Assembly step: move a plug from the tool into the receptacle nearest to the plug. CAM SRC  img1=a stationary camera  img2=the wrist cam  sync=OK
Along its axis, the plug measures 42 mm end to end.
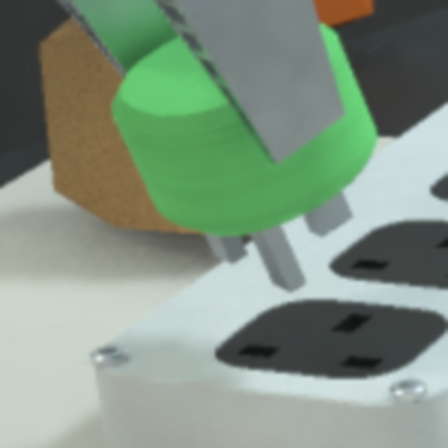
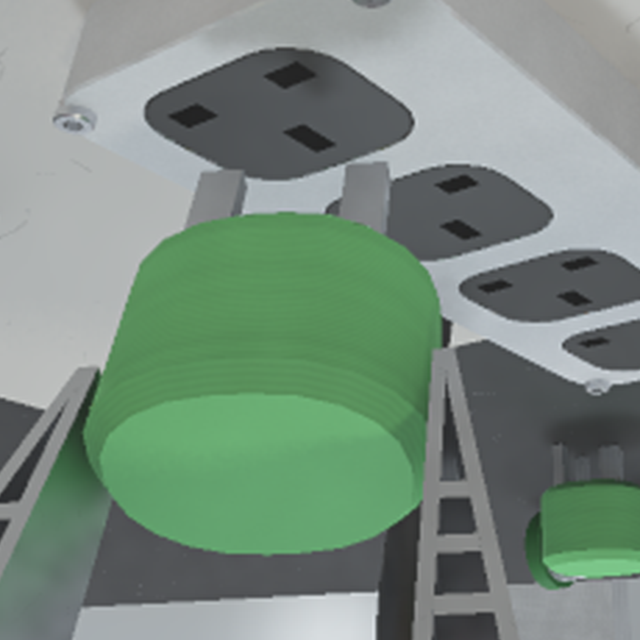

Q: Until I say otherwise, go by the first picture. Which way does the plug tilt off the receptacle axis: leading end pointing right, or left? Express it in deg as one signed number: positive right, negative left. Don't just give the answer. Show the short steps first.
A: Leading end at (301, 245)
20 mm back along its center line: (263, 160)
If it were straight, that would be at (289, 149)
The difference has a component of 27.4 px left
At about 5.39 px/mm, that's 27.4 / 5.39 = 5.1 mm
Its rear end leans asin(5.1 / 20) = 15° that way, so its leading end points right
Answer: 15
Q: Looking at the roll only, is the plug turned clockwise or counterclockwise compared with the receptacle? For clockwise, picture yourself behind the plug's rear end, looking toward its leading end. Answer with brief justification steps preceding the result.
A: Across its leading end, its midline runs from (252, 276) to (349, 216)
Matched to the receptacle, that would run from (275, 279) to (326, 213)
So it's rolled about 31° clockwise
Answer: clockwise
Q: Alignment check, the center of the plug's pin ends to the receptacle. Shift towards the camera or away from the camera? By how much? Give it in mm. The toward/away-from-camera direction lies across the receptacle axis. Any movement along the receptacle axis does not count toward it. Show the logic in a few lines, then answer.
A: The first picture: leading end at (301, 245), receptacle at (333, 337)
The second picture: leading end at (307, 215), receptacle at (280, 120)
Let g be the gap along the axis, d the offset away from the first picture's camera, and s the offset to the right in the first picture
s ≈ -4.0 mm
In the first picture it looks 18.6 mm out along the axis: 0.92 g + 0.39 d = 18.6
In the second picture it looks 6.2 mm across the axis (right is positive): 0.98 d - 0.21 s = 6.2
Solving: g = 17.9 mm, d = 5.5 mm
Answer: towards, 5.5 mm
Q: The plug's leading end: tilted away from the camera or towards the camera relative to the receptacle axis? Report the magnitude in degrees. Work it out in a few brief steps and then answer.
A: If it were straight, the plug would be seen about 69° from end-on
It's seen about 63° from end-on
Its rear end leans 69 - 63 = 6° towards the camera, so its leading end points away from the camera
Answer: away, 6°
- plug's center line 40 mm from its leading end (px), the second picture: (262, 464)
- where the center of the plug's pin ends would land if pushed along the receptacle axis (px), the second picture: (318, 116)
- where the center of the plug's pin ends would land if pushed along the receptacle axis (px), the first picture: (311, 329)
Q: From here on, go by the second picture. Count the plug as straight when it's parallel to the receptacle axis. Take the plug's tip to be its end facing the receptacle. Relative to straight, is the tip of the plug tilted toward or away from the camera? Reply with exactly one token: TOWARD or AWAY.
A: AWAY
